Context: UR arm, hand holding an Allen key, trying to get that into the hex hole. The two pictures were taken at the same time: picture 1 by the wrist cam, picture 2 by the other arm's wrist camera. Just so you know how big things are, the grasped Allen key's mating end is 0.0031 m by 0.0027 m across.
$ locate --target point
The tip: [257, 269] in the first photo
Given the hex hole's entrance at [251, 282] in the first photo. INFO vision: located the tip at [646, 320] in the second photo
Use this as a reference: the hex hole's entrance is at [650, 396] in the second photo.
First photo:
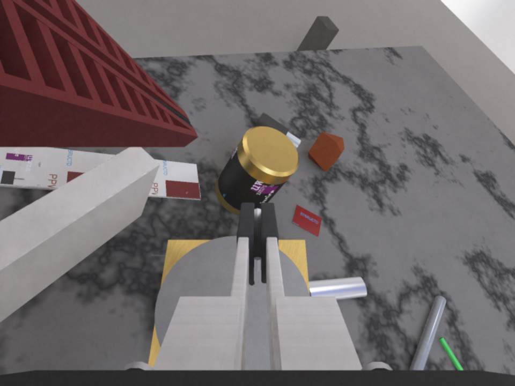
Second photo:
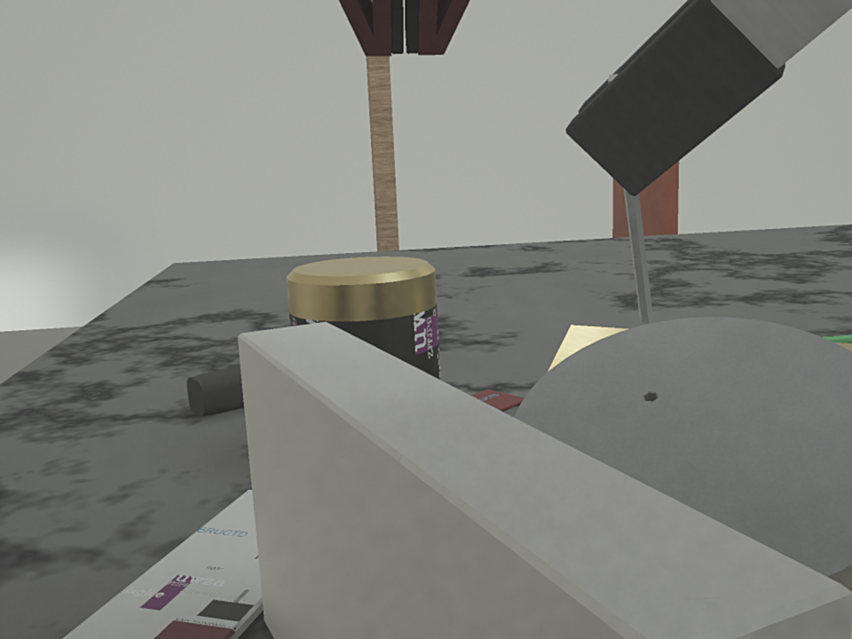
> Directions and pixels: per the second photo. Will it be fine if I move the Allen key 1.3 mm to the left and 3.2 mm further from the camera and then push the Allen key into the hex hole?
No. That move goes the wrong way. Shift the Allen key 1.3 mm to the left and 3.2 mm nearer to the camera. Then guide it straight in.
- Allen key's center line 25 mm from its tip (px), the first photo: [257, 248]
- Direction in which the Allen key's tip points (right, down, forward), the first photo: [0.00, 0.57, 0.82]
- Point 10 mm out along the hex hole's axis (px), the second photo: [646, 364]
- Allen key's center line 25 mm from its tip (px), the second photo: [635, 226]
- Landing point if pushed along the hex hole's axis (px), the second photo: [654, 387]
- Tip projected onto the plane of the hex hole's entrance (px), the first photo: [257, 283]

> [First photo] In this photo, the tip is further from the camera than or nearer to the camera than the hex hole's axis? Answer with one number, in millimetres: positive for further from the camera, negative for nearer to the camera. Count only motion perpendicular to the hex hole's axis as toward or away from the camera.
-0.3
